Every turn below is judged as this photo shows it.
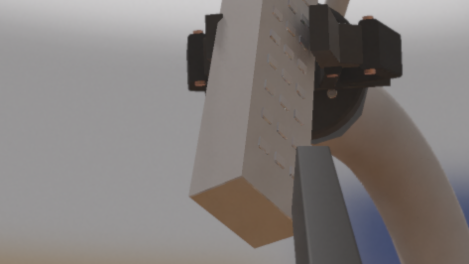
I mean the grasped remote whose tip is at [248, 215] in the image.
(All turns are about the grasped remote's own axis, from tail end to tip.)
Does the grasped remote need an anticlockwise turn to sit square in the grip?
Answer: no
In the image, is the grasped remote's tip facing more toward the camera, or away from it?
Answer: toward
